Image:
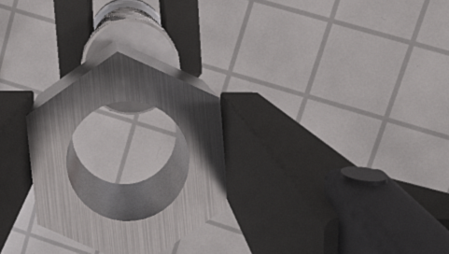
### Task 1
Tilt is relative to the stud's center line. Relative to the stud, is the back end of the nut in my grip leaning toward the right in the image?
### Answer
Yes

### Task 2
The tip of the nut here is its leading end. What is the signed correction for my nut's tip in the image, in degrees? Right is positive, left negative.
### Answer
1.8°

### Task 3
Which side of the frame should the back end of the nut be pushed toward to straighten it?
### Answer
Left

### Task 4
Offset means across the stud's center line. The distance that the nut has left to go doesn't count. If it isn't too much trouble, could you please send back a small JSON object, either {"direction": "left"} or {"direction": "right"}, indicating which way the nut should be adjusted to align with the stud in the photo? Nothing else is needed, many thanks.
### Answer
{"direction": "right"}

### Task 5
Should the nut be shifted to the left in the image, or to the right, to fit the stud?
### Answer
It should be shifted to the right.

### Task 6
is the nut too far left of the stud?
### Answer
yes

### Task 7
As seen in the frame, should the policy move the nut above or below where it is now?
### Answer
Above

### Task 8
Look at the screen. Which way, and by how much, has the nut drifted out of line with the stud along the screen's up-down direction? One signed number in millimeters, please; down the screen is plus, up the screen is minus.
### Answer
+15.4 mm
